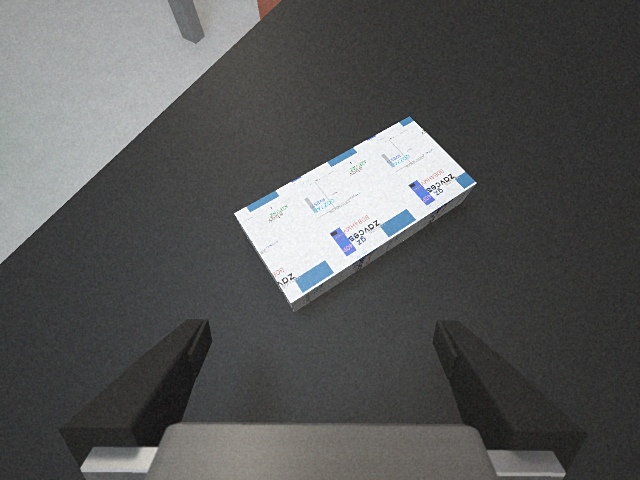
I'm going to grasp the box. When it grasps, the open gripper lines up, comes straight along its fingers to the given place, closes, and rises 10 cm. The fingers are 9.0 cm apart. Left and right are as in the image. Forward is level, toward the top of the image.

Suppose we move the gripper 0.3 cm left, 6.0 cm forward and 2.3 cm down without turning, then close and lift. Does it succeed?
No

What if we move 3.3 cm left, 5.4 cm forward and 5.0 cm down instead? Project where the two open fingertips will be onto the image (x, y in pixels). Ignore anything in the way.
(194, 250) and (342, 251)
